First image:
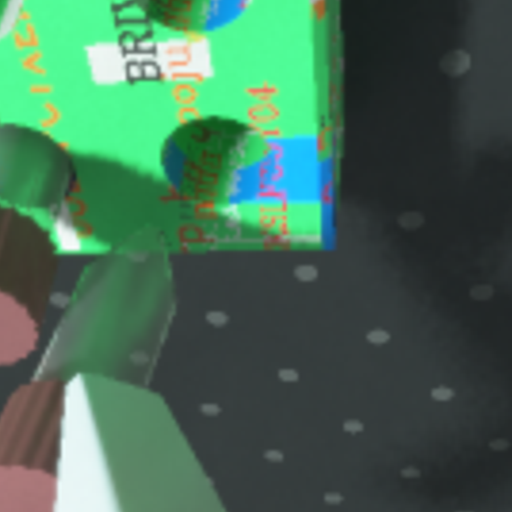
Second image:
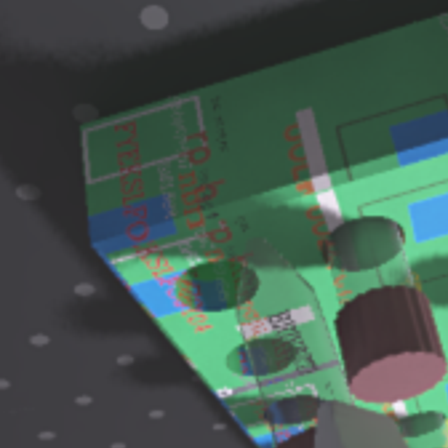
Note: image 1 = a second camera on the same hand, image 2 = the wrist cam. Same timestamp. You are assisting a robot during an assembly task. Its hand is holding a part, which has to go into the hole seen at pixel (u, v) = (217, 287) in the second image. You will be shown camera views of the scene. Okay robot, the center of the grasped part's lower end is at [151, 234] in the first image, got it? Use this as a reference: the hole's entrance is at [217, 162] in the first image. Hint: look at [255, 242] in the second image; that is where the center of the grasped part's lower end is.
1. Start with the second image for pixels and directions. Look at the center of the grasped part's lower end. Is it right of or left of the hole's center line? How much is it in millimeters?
6.7 mm right

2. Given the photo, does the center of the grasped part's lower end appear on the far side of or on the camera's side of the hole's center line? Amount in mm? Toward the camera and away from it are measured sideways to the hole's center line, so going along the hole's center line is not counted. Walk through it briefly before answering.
The second image: tip at [255, 242], hole at [217, 287]
The first image: tip at [151, 234], hole at [217, 162]
Let g be the gap along the axis, d the offset away from the second image's camera, and s the offset to the right in the second image
s ≈ 6.7 mm
In the second image it looks -5.5 mm out along the axis: 0.81 g + 0.59 d - 0.02 s = -5.5
In the first image it looks 9.6 mm out along the axis: 0.68 g - 0.74 d + 0.02 s = 9.6
Solving: g = 1.6 mm, d = -11.3 mm
So: 11.3 mm to the camera's side

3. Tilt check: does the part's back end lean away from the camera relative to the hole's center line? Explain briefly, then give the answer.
Tip at [255, 242]
20 mm back along its center line: [296, 365]
If it were straight, that would be at [278, 362]
The difference has a component of 7.5 px away from the camera
At about 3.77 px/mm, that's 7.5 / 3.77 = 2.0 mm
Its back end leans asin(2.0 / 20) = 6° that way, so its tip points towards the camera
So: Yes

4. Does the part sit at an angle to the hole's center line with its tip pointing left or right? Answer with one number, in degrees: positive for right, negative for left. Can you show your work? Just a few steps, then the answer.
Tip at [255, 242]
20 mm back along its center line: [296, 365]
If it were straight, that would be at [278, 362]
The difference has a component of 17.4 px right
At about 7.49 px/mm, that's 17.4 / 7.49 = 2.3 mm
Its back end leans asin(2.3 / 20) = 7° that way, so its tip points left
So: -7
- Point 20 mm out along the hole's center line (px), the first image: [194, 296]
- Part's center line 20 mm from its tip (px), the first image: [105, 349]
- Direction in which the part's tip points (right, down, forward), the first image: [0.26, -0.74, 0.62]
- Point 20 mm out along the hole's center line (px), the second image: [235, 399]
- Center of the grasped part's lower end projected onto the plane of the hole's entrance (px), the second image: [253, 233]
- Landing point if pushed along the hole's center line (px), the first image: [153, 224]

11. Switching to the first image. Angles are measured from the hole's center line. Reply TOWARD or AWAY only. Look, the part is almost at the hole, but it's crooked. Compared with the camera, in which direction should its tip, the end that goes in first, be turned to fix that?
TOWARD

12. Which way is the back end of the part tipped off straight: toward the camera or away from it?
The back end is tipped toward the camera.
